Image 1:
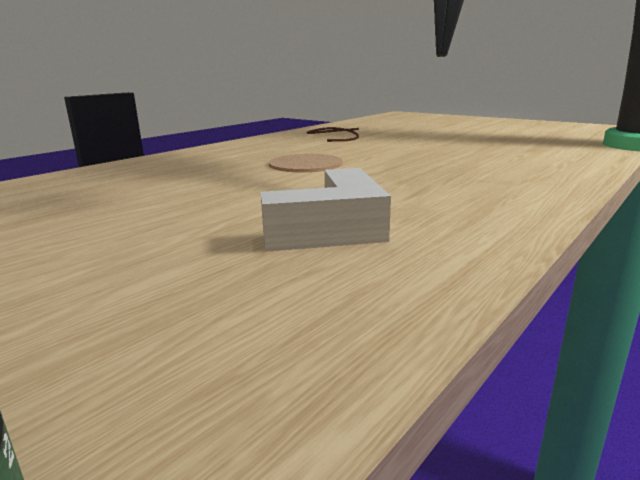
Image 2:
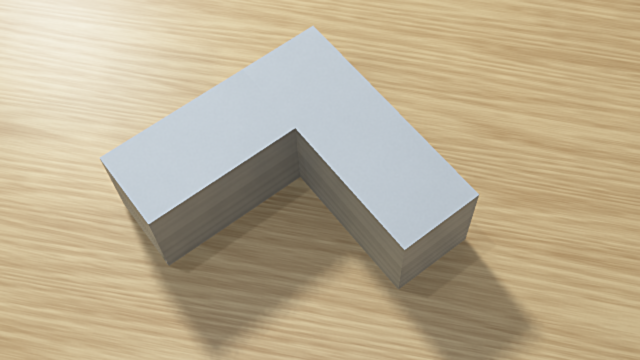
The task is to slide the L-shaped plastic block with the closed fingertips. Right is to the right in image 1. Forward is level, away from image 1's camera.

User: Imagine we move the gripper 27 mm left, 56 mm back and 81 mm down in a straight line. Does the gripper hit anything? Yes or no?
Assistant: No
